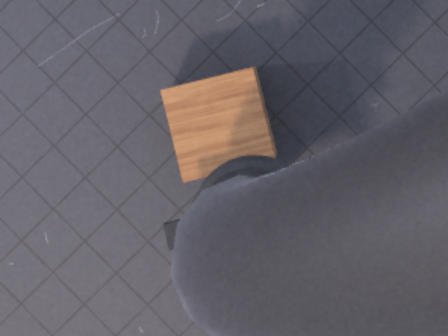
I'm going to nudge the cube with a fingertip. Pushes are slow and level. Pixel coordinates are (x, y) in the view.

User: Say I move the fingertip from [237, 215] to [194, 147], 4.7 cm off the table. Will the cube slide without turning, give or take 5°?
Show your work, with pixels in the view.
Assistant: In the view, it goes mostly up.
The center of mass is at [221, 121]. Projected to the push's height, it's at [218, 124].
The push's line passes left of the center of mass.
Pushing up, left of the center of mass, turns it clockwise.
Answer: No.
